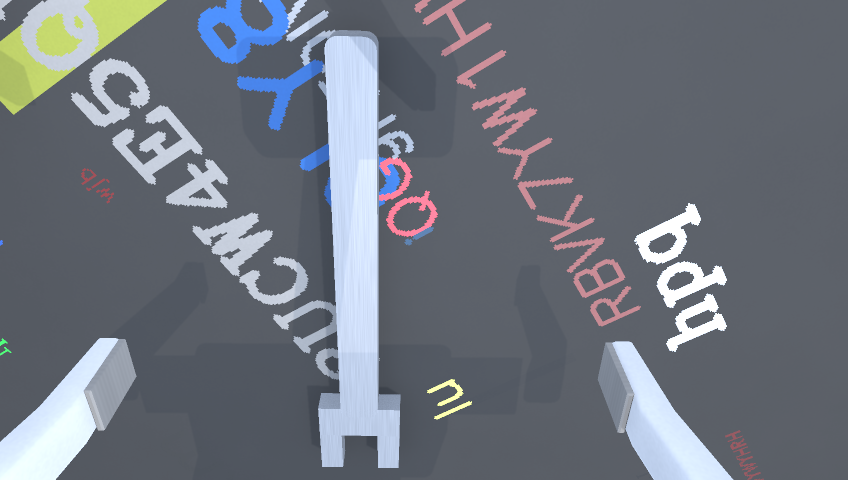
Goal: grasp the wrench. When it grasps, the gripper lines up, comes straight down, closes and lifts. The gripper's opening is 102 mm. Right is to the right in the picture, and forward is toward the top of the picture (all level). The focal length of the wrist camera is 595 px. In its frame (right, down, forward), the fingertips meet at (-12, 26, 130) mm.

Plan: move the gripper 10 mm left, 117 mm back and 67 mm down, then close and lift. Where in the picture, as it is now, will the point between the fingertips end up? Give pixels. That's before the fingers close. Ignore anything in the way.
(369, 468)

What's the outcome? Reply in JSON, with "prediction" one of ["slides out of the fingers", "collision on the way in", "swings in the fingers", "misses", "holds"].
{"prediction": "misses"}

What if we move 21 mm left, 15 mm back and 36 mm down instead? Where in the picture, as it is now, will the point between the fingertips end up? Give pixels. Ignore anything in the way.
(304, 315)

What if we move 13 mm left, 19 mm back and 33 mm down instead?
(334, 331)

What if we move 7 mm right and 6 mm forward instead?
(397, 337)

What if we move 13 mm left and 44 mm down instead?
(333, 255)
